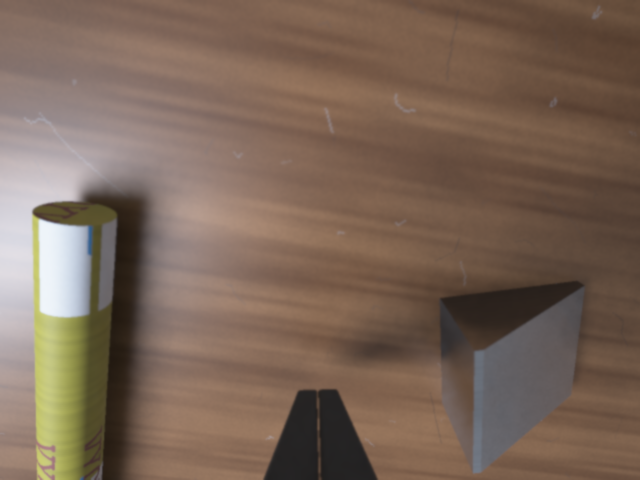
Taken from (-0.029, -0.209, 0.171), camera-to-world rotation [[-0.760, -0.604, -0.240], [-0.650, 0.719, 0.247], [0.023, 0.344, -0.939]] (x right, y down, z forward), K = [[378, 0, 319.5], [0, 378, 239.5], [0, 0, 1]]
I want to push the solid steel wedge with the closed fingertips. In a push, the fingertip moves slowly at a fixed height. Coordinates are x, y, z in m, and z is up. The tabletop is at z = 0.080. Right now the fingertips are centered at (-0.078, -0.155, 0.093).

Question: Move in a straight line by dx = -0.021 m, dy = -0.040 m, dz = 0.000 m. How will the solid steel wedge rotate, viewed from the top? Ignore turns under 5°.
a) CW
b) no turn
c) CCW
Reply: a

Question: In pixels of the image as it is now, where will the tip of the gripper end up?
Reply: (485, 343)

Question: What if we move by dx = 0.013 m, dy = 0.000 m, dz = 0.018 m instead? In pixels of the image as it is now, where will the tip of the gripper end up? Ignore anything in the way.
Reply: (272, 433)

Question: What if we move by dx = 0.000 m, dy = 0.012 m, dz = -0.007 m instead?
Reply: (290, 407)

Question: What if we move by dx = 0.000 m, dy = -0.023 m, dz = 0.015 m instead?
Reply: (391, 384)

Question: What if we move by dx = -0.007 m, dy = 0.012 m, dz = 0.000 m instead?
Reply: (306, 439)
